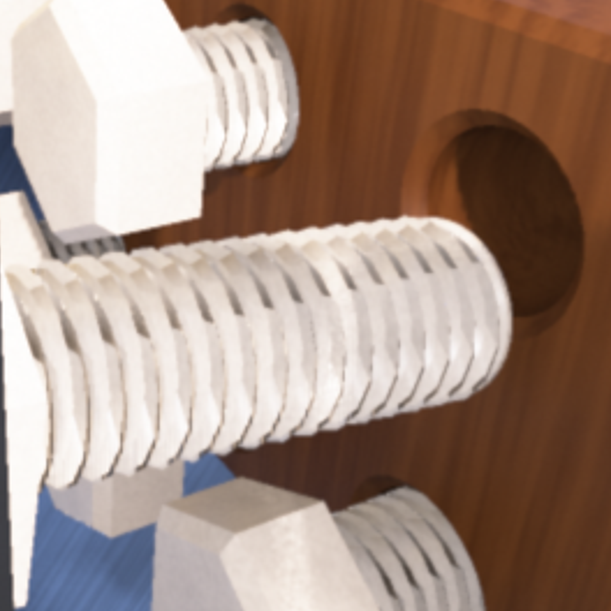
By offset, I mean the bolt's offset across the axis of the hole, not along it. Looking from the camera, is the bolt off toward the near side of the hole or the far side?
Far side
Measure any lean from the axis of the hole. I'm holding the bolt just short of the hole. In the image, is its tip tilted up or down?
Down
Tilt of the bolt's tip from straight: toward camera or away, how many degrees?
Away, 4°
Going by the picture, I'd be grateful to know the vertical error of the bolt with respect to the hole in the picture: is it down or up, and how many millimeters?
Down, 7.0 mm
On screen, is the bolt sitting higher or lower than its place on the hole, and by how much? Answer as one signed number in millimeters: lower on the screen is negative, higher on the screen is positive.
-7.0 mm
